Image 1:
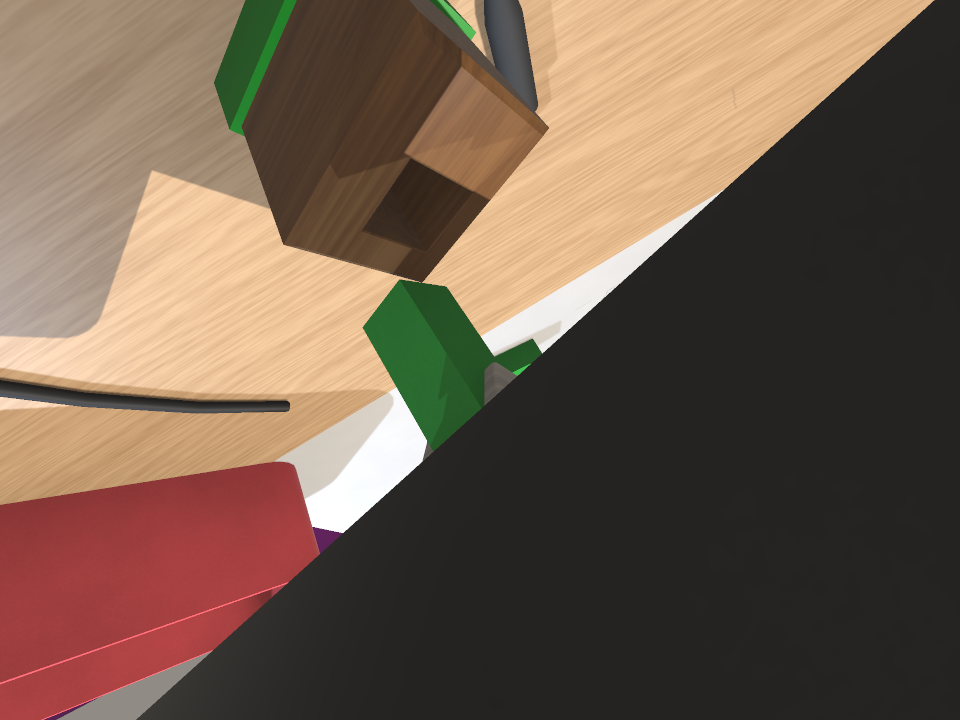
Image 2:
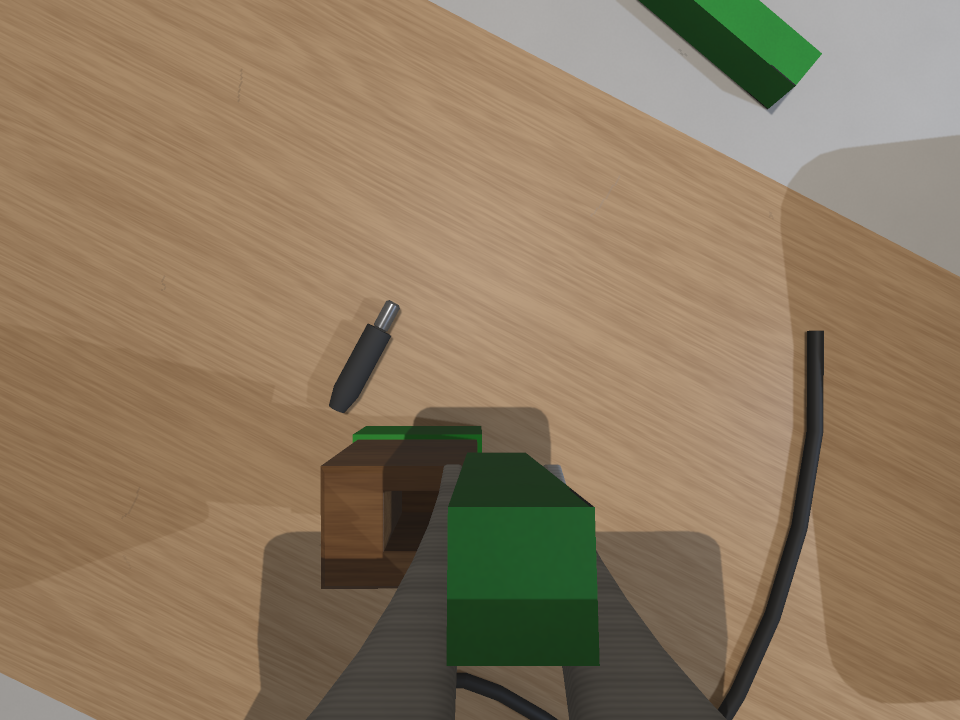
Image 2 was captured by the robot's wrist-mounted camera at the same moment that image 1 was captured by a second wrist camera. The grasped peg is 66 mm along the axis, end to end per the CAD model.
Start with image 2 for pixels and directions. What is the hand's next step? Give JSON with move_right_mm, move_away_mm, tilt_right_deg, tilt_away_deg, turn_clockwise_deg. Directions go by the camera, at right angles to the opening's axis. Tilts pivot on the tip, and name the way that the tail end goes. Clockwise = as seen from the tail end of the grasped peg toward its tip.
{"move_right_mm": -18.7, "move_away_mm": 13.0, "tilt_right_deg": 2, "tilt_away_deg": 8, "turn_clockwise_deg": 0}
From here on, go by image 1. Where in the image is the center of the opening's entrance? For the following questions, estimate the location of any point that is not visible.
(419, 211)
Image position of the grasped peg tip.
(405, 306)
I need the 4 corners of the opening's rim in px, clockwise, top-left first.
(411, 159), (473, 193), (426, 252), (363, 230)
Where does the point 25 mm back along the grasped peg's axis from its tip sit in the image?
(465, 401)
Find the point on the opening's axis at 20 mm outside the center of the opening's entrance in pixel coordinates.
(467, 293)
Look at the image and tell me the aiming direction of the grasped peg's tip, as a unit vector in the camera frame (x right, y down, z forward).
[-0.52, -0.78, 0.33]
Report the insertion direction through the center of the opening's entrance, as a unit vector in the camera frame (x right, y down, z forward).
[-0.43, -0.79, 0.44]
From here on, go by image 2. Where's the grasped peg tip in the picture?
(496, 482)
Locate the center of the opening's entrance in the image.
(413, 521)
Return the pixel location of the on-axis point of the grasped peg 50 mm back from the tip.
(510, 538)
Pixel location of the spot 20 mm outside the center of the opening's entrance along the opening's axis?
(400, 558)
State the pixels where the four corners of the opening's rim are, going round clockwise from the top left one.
(383, 491), (444, 491), (444, 551), (383, 551)
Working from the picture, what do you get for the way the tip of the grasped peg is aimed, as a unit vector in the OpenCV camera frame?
[0.00, 0.13, 0.99]
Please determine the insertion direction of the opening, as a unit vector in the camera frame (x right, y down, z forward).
[-0.01, -0.01, 1.00]
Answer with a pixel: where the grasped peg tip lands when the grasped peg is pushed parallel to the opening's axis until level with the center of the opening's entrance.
(496, 479)
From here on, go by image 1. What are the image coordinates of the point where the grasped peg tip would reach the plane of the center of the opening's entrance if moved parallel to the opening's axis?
(401, 299)
